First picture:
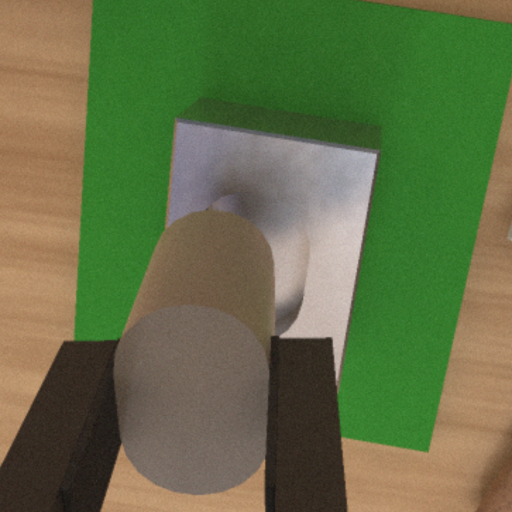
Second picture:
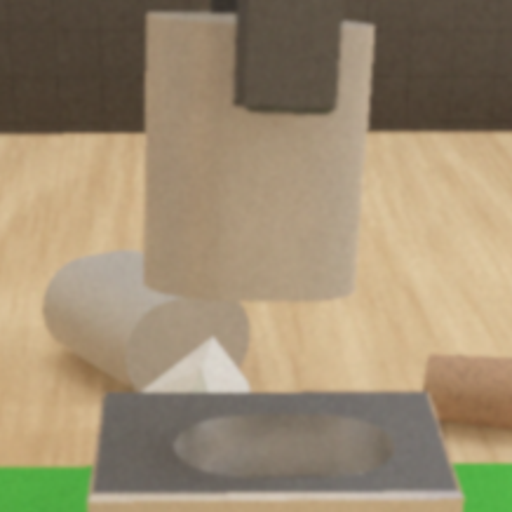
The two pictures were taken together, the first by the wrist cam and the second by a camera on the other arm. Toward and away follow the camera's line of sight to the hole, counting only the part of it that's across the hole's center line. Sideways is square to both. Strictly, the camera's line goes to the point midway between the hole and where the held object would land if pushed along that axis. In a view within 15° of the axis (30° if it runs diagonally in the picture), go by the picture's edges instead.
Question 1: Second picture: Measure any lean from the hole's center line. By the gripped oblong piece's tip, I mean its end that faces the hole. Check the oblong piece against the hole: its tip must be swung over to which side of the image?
Right
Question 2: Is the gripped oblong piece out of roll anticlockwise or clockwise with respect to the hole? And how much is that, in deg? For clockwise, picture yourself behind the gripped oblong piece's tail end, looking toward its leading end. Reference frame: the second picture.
8.4° anticlockwise
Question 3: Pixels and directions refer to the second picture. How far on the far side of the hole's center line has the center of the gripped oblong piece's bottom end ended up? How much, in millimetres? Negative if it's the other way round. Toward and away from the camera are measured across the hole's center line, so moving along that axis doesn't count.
-3.4
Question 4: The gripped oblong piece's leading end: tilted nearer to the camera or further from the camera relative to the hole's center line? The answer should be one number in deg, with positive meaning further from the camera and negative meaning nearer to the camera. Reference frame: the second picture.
-6.5
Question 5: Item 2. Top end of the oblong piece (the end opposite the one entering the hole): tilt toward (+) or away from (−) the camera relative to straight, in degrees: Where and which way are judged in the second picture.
-6.5°
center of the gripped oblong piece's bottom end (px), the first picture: [215, 291]
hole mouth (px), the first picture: [248, 270]
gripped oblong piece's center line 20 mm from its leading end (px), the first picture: [206, 336]
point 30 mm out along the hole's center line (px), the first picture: [227, 318]
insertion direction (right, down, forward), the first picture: [0.09, -0.32, 0.94]
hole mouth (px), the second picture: [285, 444]
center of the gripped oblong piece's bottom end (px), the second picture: [249, 285]
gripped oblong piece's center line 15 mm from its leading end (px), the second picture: [253, 198]
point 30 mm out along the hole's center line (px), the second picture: [287, 290]
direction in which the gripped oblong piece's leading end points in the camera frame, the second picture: [-0.05, 0.91, 0.42]
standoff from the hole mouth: 31.9 mm
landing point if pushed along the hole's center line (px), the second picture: [249, 451]
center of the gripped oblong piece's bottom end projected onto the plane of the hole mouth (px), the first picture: [239, 243]
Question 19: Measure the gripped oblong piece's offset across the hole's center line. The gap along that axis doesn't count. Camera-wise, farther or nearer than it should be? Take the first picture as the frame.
Nearer
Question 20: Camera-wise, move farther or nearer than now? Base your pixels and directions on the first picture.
Farther
